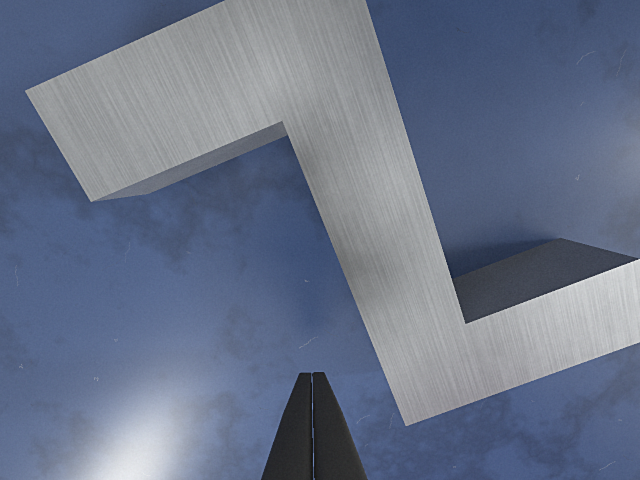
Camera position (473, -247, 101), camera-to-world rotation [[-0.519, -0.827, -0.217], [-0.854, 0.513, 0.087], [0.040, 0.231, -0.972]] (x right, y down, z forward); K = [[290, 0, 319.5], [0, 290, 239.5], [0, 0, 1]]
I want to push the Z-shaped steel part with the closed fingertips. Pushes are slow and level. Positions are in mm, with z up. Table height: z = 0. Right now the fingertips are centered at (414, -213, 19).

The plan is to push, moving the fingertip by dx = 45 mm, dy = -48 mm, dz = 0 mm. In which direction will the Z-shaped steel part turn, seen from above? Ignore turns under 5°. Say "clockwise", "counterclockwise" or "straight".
straight

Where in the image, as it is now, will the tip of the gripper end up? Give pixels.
(373, 189)

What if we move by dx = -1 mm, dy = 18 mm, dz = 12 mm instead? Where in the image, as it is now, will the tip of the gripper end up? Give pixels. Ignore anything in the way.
(264, 443)

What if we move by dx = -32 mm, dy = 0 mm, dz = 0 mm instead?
(359, 450)

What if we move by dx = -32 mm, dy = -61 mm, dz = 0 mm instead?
(516, 368)
